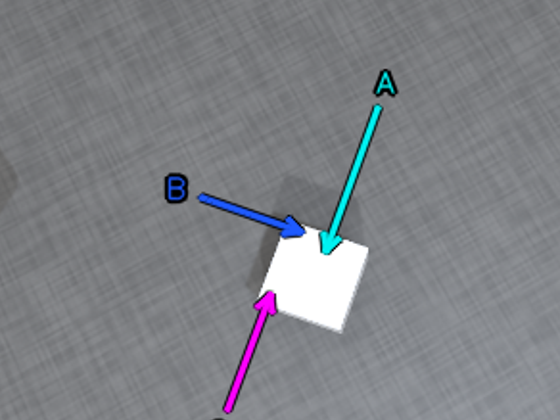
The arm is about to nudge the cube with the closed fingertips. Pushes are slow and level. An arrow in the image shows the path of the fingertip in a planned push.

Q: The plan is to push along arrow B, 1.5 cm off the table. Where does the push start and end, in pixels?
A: From (201, 197) to (300, 231)

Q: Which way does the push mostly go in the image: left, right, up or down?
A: right

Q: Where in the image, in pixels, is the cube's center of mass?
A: (315, 279)

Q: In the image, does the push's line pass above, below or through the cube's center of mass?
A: Above it

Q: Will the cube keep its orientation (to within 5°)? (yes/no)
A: no
